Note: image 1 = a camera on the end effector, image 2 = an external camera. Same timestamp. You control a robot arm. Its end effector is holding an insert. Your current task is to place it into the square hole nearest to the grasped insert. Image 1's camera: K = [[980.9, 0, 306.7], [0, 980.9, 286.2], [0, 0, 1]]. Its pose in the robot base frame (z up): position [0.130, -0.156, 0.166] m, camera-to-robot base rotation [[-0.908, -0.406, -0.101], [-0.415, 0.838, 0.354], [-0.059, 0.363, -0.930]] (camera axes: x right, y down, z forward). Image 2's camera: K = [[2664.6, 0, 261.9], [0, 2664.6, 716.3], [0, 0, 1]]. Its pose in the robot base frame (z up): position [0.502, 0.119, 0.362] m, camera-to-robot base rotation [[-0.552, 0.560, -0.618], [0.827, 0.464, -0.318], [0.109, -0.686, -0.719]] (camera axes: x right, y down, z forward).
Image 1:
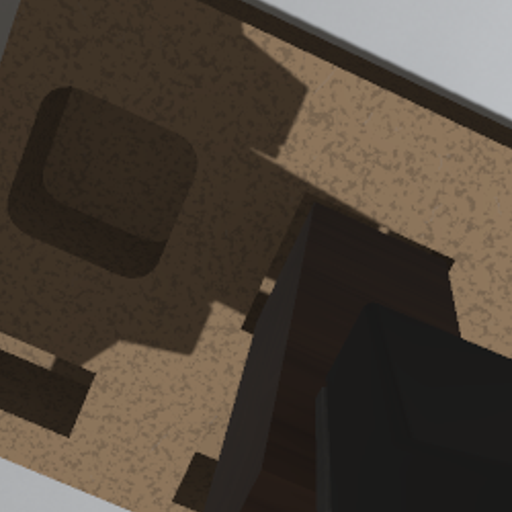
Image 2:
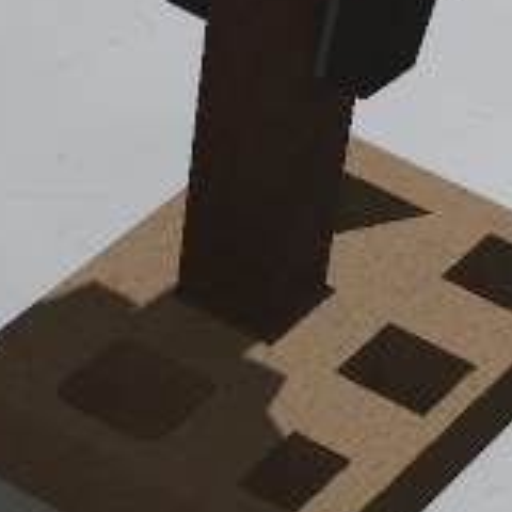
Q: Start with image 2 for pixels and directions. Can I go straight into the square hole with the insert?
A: Yes. It's lined up and straight, so slide it straight in.
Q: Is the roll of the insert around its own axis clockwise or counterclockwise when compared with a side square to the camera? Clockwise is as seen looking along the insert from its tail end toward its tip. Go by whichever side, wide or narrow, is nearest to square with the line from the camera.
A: clockwise
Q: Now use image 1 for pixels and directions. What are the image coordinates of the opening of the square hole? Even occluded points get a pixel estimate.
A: [345, 295]
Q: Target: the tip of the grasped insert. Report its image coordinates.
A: [349, 292]
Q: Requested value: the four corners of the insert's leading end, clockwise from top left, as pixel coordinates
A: [314, 201], [446, 261], [382, 377], [256, 322]
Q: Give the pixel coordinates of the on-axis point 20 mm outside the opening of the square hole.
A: [342, 348]
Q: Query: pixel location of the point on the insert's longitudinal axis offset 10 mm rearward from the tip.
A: [348, 317]
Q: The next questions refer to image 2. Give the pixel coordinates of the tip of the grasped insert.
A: [250, 289]
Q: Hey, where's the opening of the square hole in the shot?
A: [253, 292]
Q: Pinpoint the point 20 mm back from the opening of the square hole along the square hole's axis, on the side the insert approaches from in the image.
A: [263, 214]
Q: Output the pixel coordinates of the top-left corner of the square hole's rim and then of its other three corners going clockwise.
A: [167, 295], [236, 239], [337, 289], [270, 347]
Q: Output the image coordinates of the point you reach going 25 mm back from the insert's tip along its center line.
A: [264, 190]
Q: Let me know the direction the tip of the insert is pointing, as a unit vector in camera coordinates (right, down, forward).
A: [-0.11, 0.68, 0.72]
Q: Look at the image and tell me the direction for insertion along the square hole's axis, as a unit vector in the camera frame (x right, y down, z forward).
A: [-0.11, 0.69, 0.72]
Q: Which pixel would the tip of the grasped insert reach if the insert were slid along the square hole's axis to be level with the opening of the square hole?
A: [250, 289]
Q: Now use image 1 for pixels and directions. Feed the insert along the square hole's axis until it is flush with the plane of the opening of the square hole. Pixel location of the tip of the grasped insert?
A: [349, 291]
